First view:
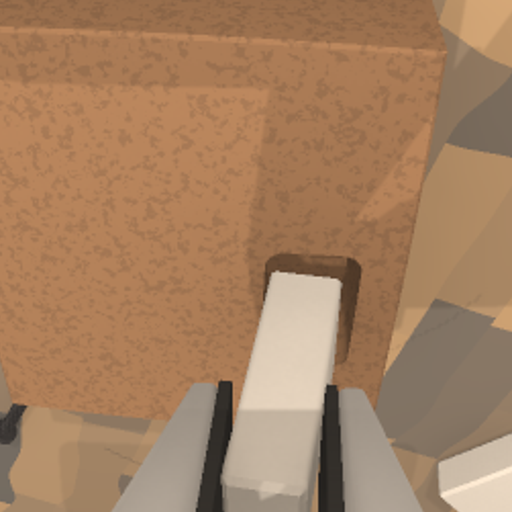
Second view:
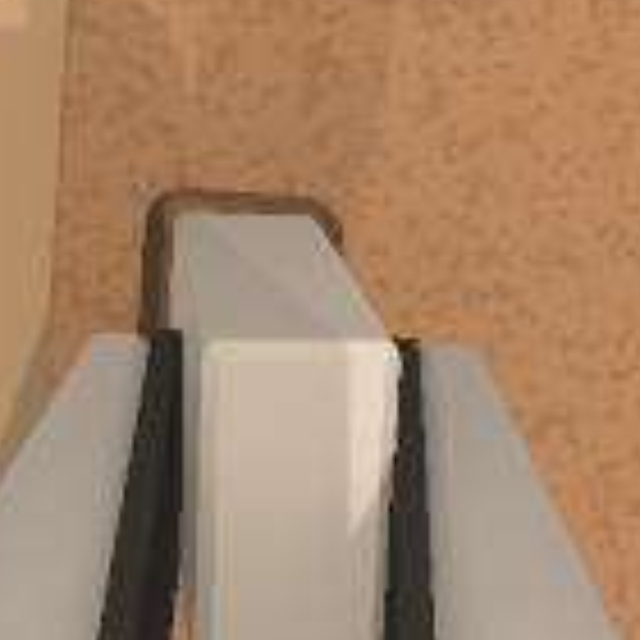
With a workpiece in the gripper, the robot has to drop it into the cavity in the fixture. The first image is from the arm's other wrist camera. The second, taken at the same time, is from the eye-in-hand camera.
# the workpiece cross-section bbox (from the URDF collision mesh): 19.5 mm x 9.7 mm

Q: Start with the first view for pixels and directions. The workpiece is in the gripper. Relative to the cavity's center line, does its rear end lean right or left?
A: left
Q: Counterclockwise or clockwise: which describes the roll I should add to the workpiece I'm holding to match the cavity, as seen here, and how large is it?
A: Clockwise, 2°.
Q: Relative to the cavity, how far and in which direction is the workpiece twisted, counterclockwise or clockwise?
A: It's twisted 2° counterclockwise.
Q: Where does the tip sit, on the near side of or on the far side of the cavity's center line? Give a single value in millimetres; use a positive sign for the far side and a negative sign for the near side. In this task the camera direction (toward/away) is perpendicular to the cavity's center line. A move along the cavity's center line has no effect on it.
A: 0.5
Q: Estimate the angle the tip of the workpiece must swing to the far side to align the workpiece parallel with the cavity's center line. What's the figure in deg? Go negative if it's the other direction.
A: 0
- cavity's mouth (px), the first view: x=308, y=314
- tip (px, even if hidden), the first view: x=304, y=320
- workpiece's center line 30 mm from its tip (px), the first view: x=269, y=498
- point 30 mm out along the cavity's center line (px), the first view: x=305, y=493
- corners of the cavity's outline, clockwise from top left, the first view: x=265, y=251, x=364, y=257, x=345, y=367, x=259, y=362
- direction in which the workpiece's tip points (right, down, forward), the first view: [0.17, -0.57, 0.81]
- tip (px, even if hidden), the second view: x=241, y=352
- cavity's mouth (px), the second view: x=234, y=357
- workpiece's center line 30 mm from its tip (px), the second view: x=287, y=502
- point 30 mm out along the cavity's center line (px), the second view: x=204, y=507
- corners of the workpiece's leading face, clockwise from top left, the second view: x=185, y=222, x=305, y=224, x=296, y=476, x=179, y=476
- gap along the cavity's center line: 0.7 mm
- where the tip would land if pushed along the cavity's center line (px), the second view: x=242, y=350
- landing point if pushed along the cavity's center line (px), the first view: x=304, y=316
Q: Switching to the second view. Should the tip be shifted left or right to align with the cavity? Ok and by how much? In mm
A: left, 0.5 mm
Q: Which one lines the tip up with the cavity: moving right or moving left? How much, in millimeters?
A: left, 0.5 mm
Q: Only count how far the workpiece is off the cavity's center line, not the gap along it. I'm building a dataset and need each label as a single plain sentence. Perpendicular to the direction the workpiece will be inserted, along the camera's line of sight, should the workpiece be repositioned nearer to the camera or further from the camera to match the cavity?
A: It should be repositioned further from the camera.
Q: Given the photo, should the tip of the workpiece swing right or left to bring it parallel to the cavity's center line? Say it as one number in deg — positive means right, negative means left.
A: 7
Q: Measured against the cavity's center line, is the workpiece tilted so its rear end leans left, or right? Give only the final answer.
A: right
